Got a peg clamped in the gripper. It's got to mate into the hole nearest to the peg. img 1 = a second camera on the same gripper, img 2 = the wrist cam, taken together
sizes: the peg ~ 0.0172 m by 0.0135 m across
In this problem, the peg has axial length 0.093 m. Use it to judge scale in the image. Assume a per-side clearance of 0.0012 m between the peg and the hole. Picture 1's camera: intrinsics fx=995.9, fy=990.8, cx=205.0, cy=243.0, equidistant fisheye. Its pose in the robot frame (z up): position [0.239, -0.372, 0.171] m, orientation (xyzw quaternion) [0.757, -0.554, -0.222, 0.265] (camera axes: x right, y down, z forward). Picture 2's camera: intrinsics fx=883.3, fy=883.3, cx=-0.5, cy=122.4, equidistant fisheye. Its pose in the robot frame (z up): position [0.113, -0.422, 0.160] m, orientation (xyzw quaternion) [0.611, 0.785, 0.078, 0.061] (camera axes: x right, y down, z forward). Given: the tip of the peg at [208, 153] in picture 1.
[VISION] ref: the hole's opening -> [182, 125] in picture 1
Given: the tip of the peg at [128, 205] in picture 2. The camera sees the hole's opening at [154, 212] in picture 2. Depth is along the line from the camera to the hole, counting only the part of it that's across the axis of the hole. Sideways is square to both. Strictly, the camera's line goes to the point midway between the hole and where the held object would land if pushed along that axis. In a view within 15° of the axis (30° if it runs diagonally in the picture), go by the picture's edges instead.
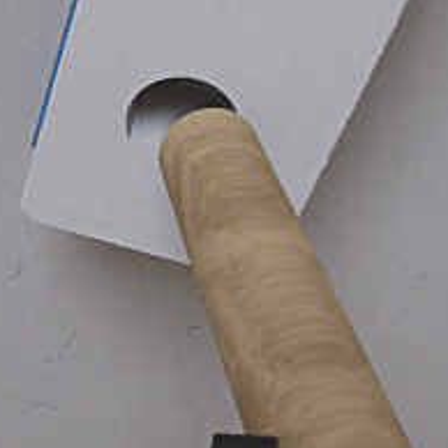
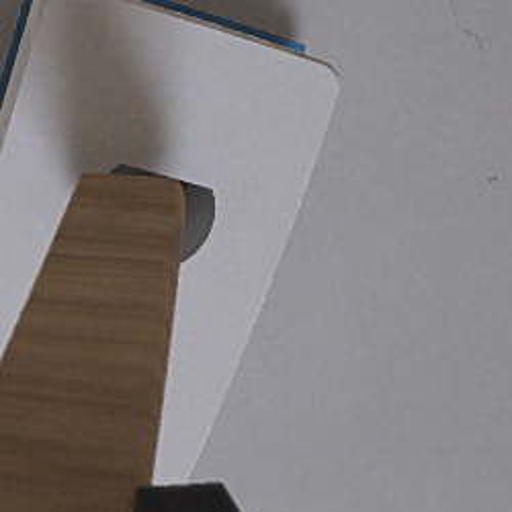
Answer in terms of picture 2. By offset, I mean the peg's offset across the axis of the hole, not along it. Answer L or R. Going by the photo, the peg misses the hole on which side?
L

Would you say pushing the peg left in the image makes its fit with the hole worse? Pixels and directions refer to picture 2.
Yes

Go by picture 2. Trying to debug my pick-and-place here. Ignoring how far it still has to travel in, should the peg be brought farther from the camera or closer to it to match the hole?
Farther

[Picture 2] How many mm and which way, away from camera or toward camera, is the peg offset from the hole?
4 mm toward the camera.

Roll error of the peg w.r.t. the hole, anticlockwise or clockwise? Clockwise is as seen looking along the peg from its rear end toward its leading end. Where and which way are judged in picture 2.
Anticlockwise

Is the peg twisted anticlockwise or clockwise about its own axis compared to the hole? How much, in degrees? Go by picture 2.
Anticlockwise, 16.0 deg

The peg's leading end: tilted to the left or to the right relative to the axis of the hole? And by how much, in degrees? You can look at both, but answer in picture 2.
Right, 14.8 deg

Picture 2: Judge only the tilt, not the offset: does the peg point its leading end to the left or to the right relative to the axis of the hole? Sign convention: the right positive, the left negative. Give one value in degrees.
14.8
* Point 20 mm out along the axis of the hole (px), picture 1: [174, 197]
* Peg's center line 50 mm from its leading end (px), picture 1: [285, 341]
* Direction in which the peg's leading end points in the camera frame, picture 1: [-0.19, -0.56, 0.81]
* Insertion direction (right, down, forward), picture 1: [0.04, -0.65, 0.76]
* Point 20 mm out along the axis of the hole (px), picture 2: [179, 256]
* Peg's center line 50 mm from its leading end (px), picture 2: [77, 397]
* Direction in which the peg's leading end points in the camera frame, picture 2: [0.23, -0.30, 0.93]
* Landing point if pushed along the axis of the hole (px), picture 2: [124, 197]
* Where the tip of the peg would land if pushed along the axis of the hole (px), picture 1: [209, 139]

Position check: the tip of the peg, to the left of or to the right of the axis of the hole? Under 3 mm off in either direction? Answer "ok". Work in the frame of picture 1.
Right

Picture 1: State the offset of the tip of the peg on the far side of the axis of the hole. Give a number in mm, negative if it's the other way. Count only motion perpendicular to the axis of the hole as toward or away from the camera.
2

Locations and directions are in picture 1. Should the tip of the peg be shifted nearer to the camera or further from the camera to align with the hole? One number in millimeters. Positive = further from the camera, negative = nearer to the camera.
-2
